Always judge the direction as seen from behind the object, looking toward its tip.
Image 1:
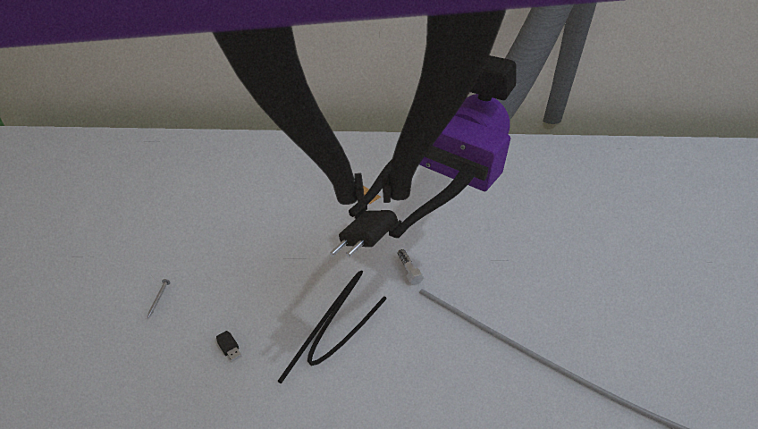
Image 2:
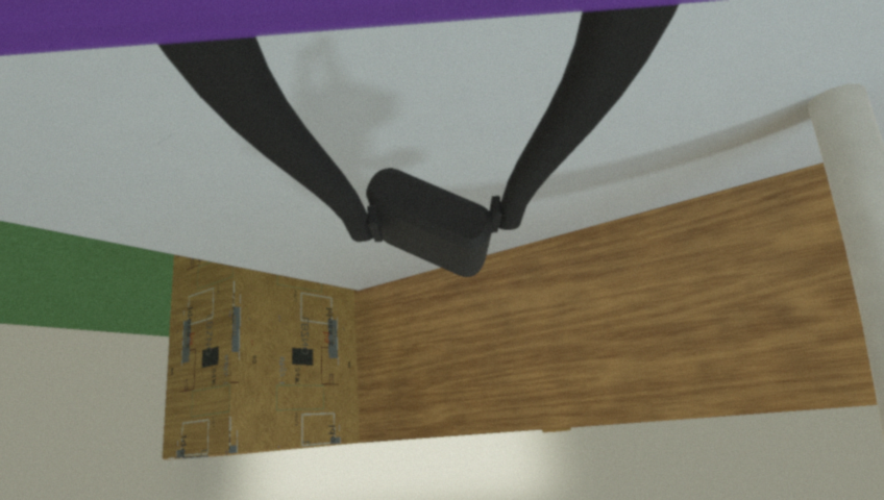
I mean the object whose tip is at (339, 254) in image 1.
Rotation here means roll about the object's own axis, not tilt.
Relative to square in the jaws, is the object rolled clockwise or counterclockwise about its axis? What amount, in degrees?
clockwise, 29°
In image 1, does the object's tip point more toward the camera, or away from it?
toward
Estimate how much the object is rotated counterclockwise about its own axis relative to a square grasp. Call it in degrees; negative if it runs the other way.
-29
